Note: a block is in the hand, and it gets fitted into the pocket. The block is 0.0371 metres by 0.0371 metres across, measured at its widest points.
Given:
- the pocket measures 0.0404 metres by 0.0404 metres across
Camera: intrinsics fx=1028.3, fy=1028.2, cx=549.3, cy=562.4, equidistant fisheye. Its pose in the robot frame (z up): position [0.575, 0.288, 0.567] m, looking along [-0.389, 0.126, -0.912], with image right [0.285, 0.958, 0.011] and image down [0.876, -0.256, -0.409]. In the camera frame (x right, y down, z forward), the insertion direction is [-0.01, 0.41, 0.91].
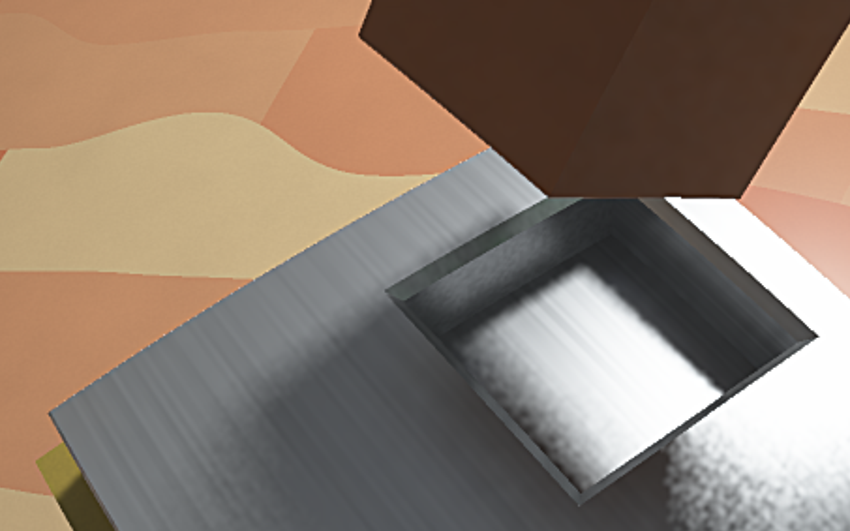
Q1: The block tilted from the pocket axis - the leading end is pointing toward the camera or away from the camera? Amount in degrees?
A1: Toward, 22°
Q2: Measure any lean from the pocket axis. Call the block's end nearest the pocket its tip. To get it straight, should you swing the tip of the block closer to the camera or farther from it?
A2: farther
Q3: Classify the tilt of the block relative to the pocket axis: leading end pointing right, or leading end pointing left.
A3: Left
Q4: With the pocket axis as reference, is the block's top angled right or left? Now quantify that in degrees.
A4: Right, 23°
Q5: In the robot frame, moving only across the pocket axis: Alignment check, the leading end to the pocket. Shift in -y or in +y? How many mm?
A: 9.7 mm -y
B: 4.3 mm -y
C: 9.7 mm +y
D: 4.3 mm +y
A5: D
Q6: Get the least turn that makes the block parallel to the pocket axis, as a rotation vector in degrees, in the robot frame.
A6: [29, 12, 0]
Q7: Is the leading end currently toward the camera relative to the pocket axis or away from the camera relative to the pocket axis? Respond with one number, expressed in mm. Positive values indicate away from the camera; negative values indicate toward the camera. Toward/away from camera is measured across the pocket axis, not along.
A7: +8.0
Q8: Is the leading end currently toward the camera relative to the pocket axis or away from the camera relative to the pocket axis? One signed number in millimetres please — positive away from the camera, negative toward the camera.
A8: +8.0
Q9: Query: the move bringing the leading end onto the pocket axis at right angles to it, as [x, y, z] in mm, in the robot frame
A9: [10.0, 4.3, 0.0]
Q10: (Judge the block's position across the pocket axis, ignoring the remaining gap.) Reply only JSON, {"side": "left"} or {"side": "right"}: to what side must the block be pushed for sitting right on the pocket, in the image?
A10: {"side": "right"}
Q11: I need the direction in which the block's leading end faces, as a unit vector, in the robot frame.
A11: [0.20, -0.48, -0.85]
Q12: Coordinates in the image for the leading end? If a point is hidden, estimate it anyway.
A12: [554, 116]
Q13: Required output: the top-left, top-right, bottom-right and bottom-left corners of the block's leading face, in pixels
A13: [356, 38], [558, 60], [738, 201], [547, 199]
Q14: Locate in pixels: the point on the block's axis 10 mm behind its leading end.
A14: [589, 48]
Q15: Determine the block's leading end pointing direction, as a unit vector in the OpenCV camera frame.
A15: [-0.42, 0.65, 0.64]
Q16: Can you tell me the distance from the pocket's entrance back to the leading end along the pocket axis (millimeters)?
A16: 28.7 mm
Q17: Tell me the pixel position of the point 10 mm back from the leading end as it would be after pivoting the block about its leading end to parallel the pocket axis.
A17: [555, 54]
